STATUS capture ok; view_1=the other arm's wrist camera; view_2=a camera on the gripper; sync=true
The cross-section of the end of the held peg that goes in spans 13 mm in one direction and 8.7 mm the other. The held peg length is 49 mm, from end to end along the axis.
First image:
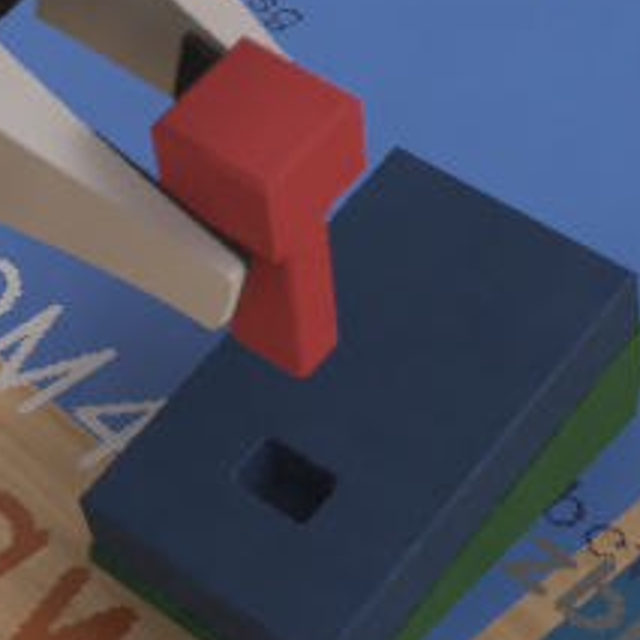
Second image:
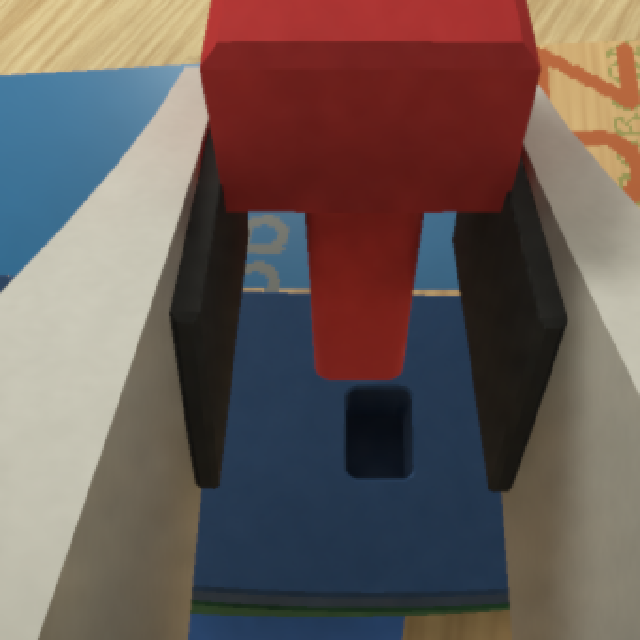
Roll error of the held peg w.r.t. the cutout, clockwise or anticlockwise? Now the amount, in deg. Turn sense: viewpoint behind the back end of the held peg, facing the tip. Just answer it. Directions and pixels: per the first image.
0°
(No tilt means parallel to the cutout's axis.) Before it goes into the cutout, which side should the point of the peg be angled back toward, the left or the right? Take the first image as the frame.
It should be angled back toward the right.
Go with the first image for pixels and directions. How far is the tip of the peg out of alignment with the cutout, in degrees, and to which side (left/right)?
3 degrees, left
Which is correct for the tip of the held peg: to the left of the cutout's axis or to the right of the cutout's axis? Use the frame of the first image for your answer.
right
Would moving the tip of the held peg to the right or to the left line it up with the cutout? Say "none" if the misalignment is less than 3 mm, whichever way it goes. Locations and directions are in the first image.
left
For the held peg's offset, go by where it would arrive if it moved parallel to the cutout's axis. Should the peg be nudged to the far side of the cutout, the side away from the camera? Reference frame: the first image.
No
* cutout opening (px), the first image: x=284, y=478
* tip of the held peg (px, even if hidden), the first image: x=284, y=337
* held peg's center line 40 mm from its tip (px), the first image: x=260, y=154
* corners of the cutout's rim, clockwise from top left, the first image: x=268, y=433, x=340, y=479, x=301, y=525, x=229, y=477
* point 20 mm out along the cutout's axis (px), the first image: x=266, y=406
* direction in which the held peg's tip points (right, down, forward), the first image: [0.15, 0.69, 0.71]
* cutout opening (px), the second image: x=380, y=432
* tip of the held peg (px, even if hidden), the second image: x=358, y=325
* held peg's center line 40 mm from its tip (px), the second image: x=366, y=53
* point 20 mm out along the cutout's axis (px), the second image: x=393, y=381
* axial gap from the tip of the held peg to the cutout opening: 33 mm
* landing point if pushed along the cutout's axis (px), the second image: x=345, y=422
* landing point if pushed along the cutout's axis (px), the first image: x=312, y=460
